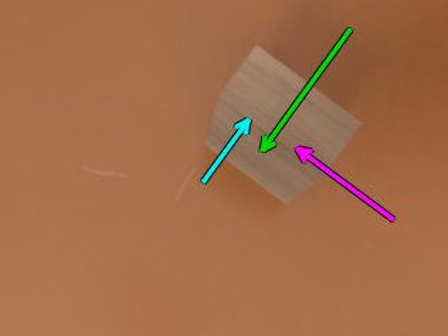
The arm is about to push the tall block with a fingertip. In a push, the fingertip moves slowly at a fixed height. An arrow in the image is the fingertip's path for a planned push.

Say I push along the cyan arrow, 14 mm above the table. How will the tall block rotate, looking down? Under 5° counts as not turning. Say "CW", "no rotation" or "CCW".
CW
